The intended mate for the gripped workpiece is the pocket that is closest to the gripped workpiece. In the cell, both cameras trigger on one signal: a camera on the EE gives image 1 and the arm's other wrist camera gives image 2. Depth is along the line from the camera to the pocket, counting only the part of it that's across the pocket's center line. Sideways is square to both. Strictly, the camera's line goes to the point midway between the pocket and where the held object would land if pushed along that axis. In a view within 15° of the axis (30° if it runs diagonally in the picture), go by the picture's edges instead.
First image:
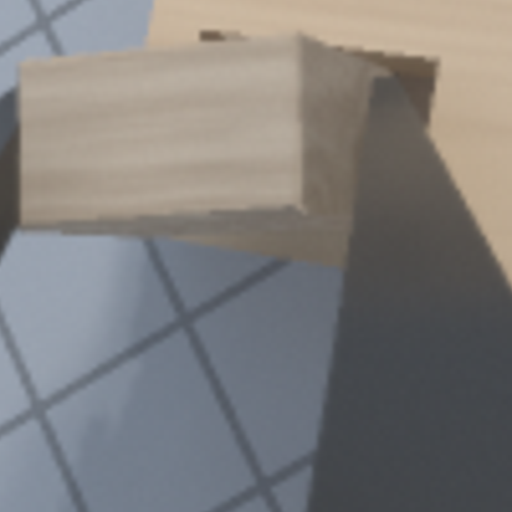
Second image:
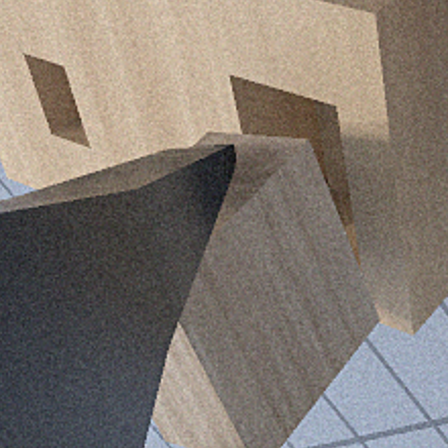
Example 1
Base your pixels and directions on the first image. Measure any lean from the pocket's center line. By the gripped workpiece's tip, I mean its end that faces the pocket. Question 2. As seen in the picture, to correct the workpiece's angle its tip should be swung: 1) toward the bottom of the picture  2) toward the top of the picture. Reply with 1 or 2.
1
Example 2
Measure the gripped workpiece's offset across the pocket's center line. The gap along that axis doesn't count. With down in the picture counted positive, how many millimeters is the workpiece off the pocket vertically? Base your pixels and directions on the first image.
6 mm
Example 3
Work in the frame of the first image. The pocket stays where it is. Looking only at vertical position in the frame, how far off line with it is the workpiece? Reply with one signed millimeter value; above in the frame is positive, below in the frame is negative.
-6 mm
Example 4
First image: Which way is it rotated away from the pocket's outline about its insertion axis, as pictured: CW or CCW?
CCW
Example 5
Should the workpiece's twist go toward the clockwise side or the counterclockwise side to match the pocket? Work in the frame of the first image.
clockwise
